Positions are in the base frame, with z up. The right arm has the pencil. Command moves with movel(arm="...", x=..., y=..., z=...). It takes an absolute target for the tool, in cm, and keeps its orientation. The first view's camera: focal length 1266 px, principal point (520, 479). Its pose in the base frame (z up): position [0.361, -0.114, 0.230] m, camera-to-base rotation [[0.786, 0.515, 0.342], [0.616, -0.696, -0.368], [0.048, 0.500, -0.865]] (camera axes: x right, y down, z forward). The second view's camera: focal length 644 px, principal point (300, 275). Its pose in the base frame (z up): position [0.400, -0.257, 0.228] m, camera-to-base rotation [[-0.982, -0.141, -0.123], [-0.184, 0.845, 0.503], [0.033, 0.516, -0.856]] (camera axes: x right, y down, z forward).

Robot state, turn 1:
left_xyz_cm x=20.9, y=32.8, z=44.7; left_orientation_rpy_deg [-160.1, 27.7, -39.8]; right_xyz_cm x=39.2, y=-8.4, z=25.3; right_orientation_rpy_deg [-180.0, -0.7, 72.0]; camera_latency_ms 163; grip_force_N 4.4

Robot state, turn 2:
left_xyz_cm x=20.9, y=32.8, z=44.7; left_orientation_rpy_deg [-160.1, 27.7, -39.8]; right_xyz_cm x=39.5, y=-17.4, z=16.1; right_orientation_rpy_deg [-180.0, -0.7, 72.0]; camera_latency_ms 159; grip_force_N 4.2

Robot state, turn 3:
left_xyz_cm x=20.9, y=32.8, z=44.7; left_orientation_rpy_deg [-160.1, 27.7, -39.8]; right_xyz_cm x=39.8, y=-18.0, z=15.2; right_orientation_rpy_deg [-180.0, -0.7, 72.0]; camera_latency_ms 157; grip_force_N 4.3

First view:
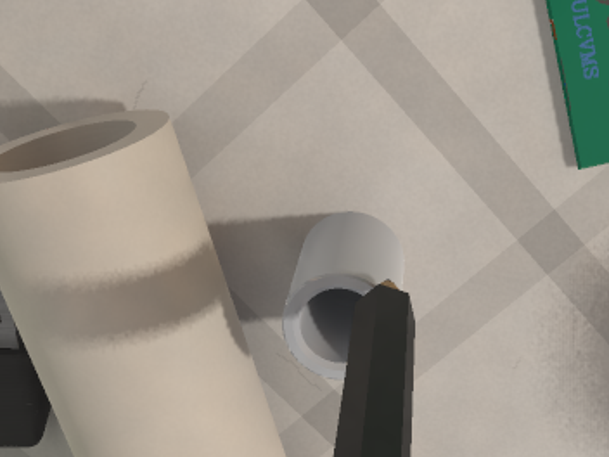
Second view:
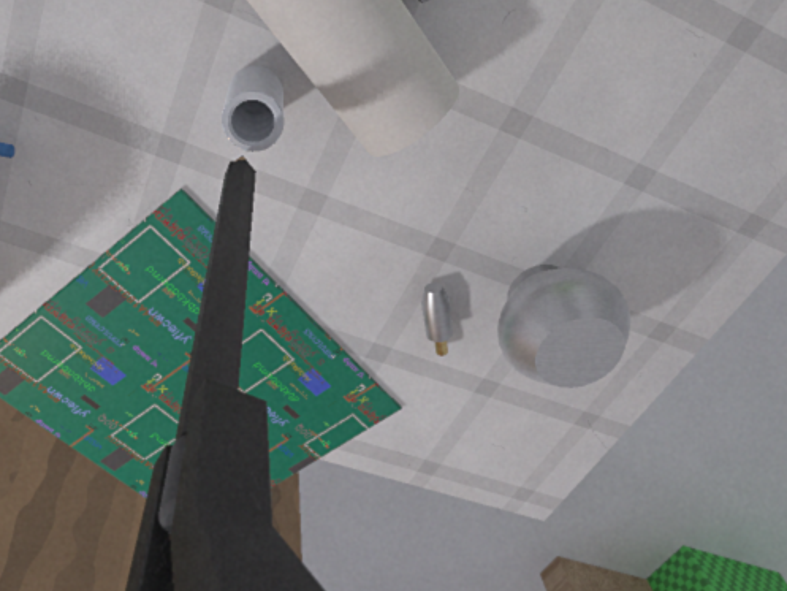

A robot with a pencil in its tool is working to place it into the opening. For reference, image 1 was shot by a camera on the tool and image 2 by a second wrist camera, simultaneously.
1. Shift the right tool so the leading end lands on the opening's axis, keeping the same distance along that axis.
movel(arm="right", x=39.6, y=-19.2, z=15.2)
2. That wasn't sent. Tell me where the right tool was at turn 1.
x=39.2, y=-8.4, z=25.3
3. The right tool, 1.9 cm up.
movel(arm="right", x=39.8, y=-18.0, z=17.1)
